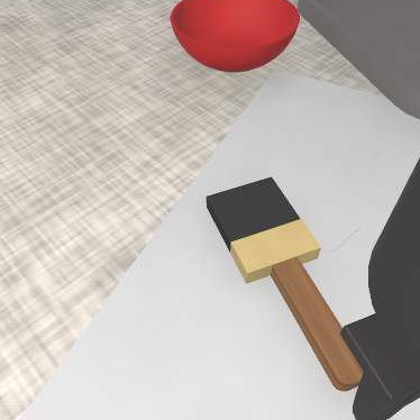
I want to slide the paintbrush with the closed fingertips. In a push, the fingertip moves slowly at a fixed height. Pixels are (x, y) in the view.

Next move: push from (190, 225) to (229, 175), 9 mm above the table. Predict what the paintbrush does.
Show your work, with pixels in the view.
In the view, it goes mostly up.
The center of mass is at (277, 254).
The push's line passes left of the center of mass.
Pushing up, left of the center of mass, turns it clockwise.
Answer: It slides, and turns clockwise by about 15° (seen from above).
